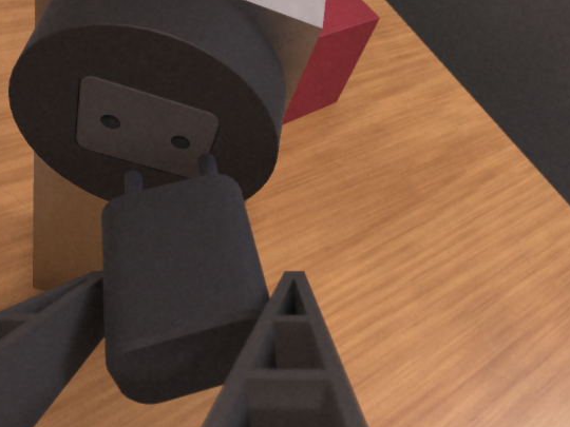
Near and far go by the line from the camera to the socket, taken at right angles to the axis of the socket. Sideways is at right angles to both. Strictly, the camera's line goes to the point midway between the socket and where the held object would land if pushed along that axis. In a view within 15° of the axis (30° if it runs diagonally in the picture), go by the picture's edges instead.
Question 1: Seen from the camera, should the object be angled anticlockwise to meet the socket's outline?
No
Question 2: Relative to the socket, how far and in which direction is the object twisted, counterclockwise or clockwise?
It's twisted 25° counterclockwise.
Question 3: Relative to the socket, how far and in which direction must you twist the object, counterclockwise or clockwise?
Twist it 25° clockwise.
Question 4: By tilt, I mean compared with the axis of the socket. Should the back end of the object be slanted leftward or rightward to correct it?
It should be slanted leftward.
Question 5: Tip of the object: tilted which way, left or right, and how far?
13° to the left
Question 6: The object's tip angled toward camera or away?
away
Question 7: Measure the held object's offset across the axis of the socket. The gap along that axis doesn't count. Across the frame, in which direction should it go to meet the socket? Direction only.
left
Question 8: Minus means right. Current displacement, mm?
-8.4 mm
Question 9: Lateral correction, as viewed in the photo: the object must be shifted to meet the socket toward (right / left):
Left
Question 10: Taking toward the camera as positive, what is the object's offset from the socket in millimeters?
6.6 mm
